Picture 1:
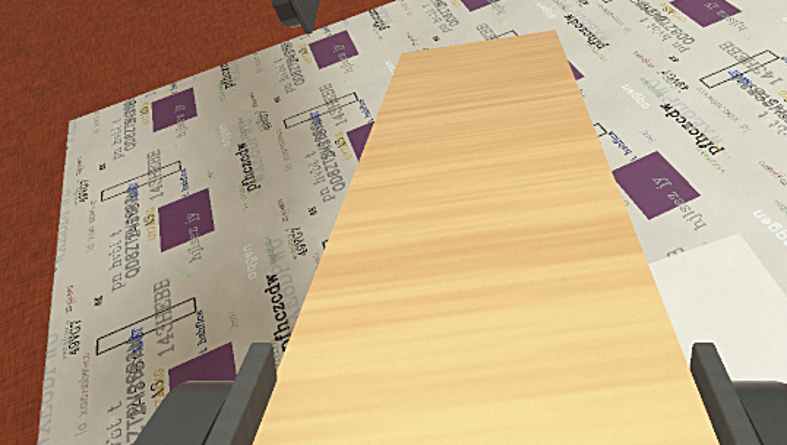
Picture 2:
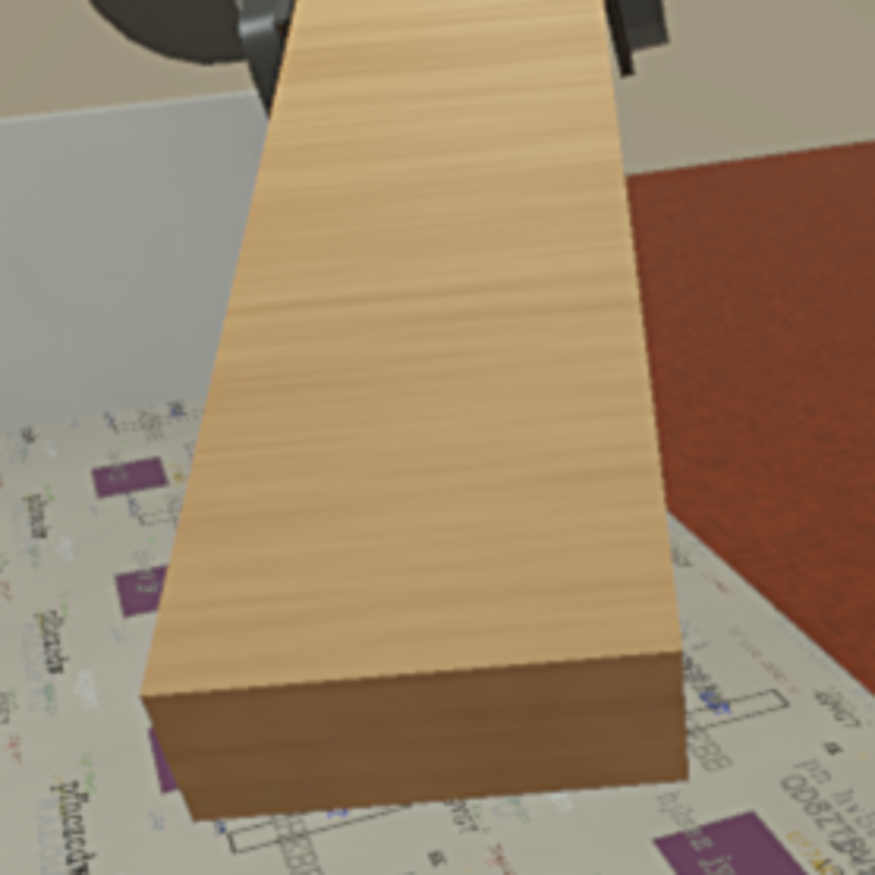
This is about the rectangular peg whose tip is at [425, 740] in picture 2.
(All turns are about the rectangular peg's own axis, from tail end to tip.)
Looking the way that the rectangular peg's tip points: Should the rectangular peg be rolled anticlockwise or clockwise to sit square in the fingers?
Clockwise
